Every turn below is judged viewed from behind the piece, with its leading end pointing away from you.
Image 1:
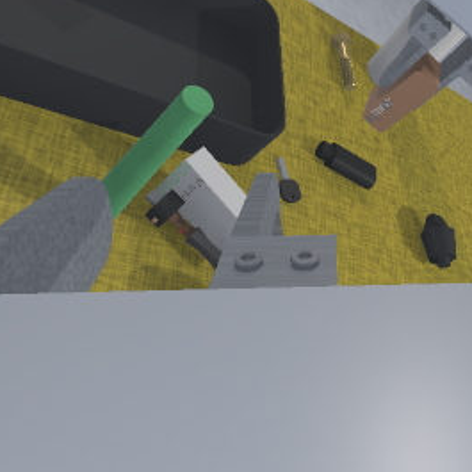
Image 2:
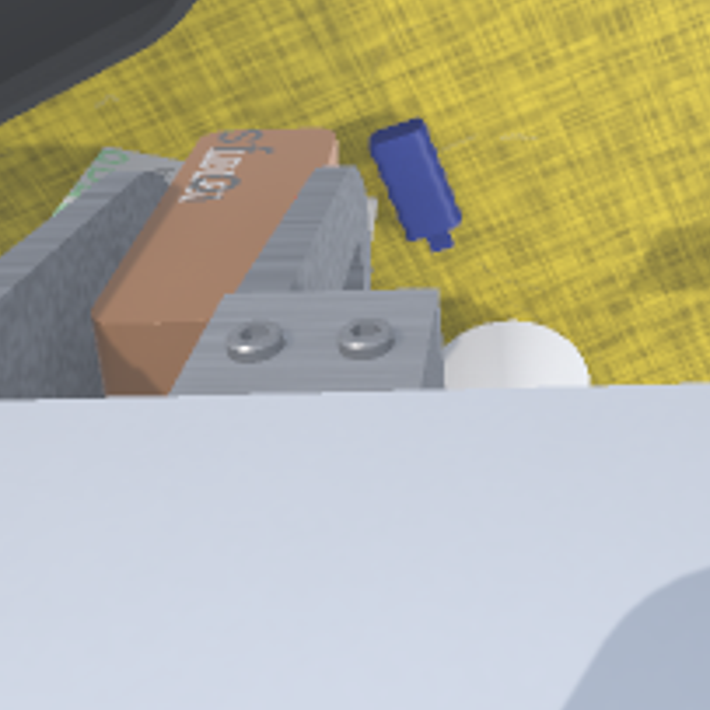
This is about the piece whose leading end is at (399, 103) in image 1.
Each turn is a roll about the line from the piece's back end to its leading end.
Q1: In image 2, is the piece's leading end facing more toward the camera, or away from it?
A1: Away
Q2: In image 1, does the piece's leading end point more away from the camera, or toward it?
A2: Toward
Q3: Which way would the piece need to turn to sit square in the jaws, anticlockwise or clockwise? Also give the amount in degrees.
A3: Clockwise, 4 deg
